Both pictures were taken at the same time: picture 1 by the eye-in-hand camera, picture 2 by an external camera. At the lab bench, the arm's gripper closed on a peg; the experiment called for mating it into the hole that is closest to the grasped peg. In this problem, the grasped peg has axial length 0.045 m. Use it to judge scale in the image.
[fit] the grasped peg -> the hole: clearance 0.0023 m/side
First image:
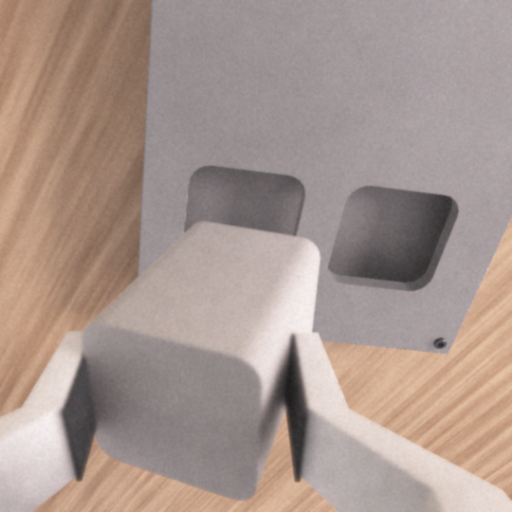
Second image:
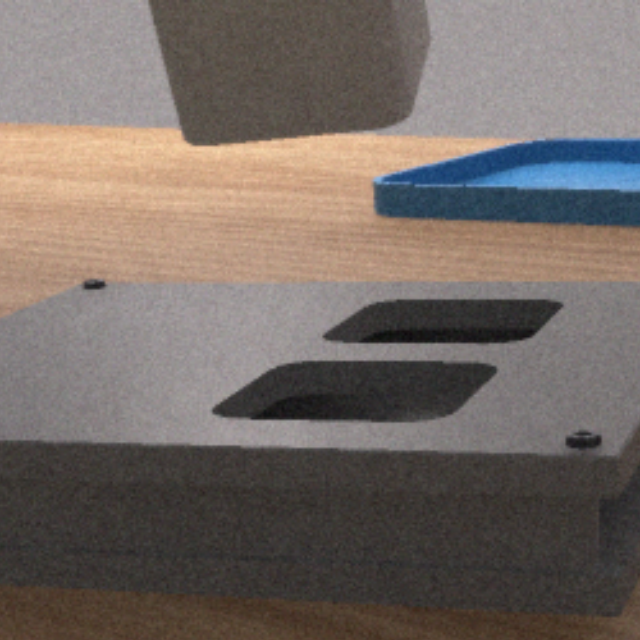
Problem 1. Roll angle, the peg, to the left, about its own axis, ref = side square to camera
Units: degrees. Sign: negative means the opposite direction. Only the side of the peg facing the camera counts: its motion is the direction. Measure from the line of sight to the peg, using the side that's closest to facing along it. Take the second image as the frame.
14
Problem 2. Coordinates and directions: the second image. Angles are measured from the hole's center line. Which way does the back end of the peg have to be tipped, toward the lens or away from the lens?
Away from the lens
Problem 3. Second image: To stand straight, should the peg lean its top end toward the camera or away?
away
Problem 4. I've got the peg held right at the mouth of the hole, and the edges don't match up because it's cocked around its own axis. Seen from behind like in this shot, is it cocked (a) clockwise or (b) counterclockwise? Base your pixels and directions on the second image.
b
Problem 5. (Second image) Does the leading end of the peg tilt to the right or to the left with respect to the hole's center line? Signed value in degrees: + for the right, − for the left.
7
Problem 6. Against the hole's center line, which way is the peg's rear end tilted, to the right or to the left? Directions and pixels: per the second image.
left
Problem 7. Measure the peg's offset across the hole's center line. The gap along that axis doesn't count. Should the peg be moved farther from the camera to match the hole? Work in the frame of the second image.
No
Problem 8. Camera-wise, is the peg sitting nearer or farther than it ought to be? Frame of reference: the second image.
farther
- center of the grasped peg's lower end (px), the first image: [249, 289]
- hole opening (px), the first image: [241, 223]
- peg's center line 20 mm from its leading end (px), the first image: [221, 334]
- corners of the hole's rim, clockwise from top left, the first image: [190, 162], [309, 177], [286, 277], [180, 265]
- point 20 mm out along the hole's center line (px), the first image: [243, 255]
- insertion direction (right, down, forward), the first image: [0.00, -0.51, 0.86]
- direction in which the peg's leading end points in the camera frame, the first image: [0.35, -0.43, 0.83]
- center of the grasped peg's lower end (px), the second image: [310, 85]
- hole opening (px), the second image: [358, 389]
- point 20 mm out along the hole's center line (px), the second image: [349, 255]
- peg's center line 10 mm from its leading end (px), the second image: [296, 18]
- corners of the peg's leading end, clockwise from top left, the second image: [223, 49], [434, 26], [408, 126], [176, 149]
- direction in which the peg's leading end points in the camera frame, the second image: [0.17, 0.75, 0.64]
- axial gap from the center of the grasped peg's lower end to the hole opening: 44.0 mm
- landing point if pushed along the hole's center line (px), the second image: [330, 387]
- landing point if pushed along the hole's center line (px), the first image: [245, 211]
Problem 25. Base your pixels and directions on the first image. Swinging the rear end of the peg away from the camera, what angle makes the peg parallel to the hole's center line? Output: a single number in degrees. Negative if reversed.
5
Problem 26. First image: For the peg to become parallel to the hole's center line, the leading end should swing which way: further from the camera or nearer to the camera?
nearer
